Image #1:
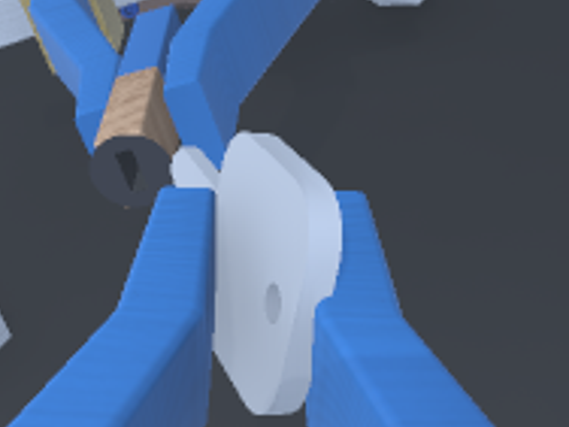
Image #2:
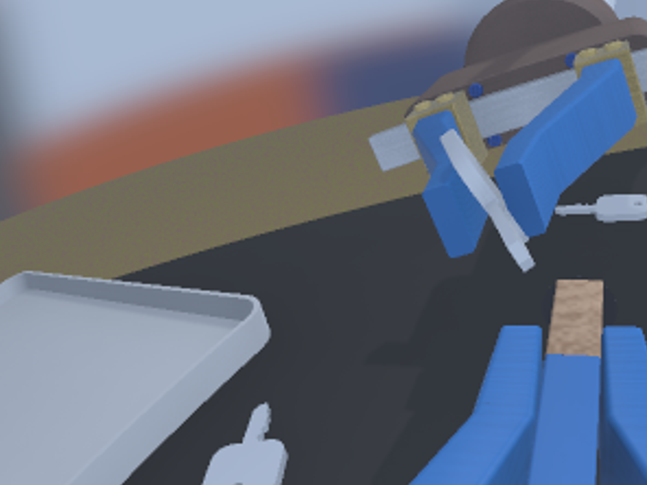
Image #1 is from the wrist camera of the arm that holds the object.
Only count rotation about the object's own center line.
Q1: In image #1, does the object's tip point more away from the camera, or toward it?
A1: away
